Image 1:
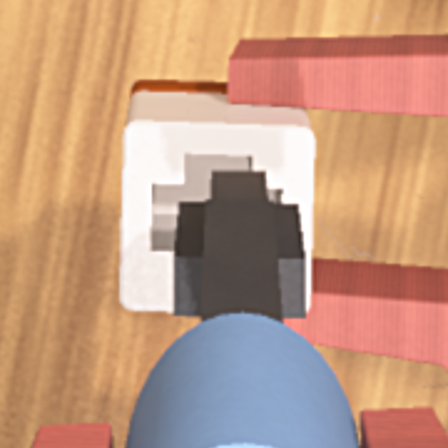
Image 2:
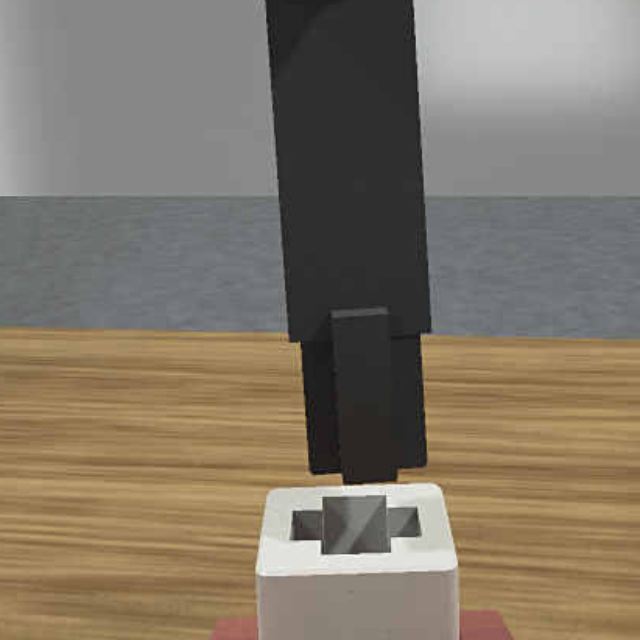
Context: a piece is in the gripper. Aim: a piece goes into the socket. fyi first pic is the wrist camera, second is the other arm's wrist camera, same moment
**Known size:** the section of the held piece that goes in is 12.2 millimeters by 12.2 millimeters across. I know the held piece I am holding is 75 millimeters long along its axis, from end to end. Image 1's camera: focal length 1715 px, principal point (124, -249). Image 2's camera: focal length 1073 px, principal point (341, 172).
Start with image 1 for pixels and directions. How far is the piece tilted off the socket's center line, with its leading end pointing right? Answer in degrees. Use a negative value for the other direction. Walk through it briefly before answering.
Leading end at (238, 227)
30 mm back along its center line: (240, 341)
If it were straight, that would be at (248, 331)
The difference has a component of 8.8 px left
At about 11.84 px/mm, that's 8.8 / 11.84 = 0.7 mm
Its rear end leans asin(0.7 / 30) = 1° that way, so its leading end points right
So: +1
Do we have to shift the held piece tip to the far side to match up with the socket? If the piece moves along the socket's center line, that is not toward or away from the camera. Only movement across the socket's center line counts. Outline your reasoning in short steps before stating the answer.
Image 1: leading end at (238, 227), socket at (216, 219)
Image 2: leading end at (367, 461), socket at (355, 523)
Let g be the gap along the axis, d the offset away from image 1's camera, and s the offset to the right in image 1
s ≈ 2.2 mm
In image 1 it looks 0.9 mm out along the axis: 0.28 g + 0.96 d - 0.02 s = 0.9
In image 2 it looks 6.1 mm out along the axis: 0.9 g - 0.04 d - 0.43 s = 6.1
Solving: g = 7.8 mm, d = -1.3 mm
So: yes
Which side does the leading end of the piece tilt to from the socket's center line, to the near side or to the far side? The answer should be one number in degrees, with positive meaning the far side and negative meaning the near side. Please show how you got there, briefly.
If it were straight, the piece would be seen about 16° from end-on
It's seen about 18° from end-on
Its rear end leans 18 - 16 = 2° to the far side, so its leading end points to the near side
So: -2
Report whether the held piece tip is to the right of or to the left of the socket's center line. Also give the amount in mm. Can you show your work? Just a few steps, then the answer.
Leading end at (238, 227), socket at (216, 219)
Gap along the axis ≈ 7.8 mm
Pushed straight in, it lands at (236, 206)
Its miss has a component of 21.0 px right
Scale that way ≈ 9.39 px/mm
Offset = 21.0 / 9.39 = 2.2 mm
So: right, 2.2 mm
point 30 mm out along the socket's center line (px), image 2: (346, 251)
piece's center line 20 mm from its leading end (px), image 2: (355, 275)
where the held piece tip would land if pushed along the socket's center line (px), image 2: (369, 531)
